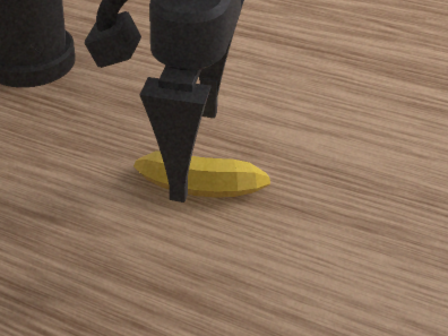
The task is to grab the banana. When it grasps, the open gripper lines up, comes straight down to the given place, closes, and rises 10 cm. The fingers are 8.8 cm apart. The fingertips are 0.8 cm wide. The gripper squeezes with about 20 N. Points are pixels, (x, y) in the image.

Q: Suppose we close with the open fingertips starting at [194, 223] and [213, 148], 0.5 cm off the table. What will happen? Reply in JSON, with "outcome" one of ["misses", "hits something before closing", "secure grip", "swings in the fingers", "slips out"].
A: {"outcome": "secure grip"}
